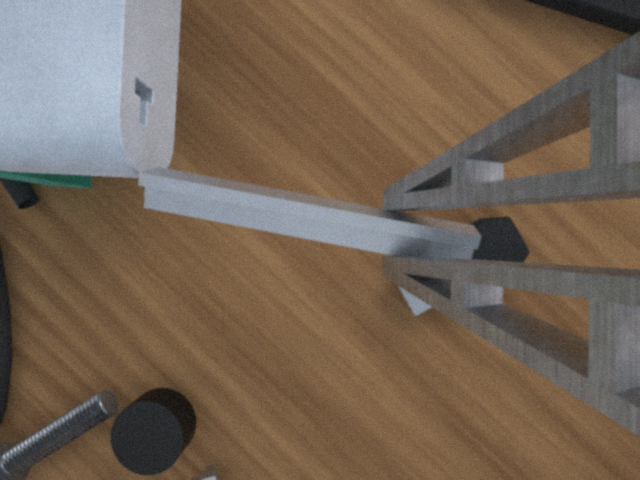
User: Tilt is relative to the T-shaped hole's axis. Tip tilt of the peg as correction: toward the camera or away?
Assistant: As correction, the tip should be tilted 2° toward the camera.
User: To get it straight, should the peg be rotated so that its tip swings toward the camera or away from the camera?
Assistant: Toward the camera
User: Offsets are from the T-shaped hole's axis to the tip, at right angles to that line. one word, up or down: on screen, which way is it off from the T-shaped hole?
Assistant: down
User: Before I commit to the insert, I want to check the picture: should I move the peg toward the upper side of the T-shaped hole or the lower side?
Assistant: Move it toward the upper side in the picture.
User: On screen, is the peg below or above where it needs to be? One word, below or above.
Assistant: below
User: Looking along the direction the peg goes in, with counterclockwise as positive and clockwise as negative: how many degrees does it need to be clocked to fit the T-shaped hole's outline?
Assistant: -17°
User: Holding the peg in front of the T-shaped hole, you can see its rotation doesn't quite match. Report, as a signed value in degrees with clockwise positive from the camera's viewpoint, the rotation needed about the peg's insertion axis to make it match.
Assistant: +17 degrees
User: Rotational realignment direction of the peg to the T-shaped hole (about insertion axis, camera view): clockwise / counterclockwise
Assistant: clockwise
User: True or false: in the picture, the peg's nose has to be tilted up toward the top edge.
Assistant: False
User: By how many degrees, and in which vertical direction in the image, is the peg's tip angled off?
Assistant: 7° up
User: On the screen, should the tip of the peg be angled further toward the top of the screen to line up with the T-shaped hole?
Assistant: No
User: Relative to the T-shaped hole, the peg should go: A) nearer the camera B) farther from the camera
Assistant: B
